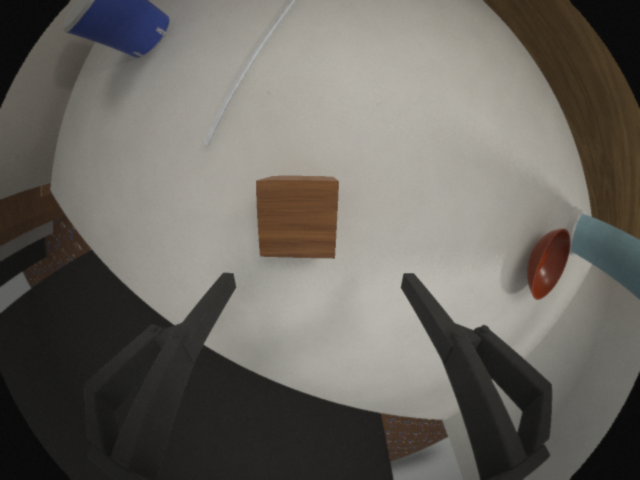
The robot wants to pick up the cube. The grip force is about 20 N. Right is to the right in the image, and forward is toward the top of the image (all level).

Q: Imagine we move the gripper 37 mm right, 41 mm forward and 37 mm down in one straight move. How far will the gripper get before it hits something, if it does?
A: About 47 mm
